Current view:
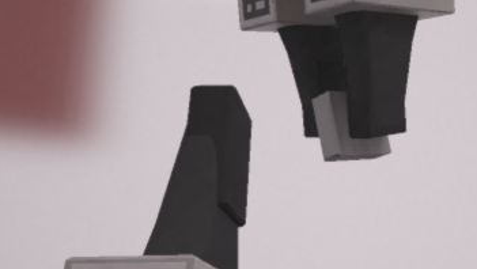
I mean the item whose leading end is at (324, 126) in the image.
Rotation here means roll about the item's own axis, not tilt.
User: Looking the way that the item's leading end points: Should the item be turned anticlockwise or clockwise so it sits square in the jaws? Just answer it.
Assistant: anticlockwise
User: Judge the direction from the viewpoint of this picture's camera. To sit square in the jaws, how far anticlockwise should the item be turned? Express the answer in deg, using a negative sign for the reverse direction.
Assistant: -17
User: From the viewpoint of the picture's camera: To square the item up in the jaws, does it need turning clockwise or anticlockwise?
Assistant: clockwise
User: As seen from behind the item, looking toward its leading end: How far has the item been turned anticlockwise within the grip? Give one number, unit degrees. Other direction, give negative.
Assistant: -17
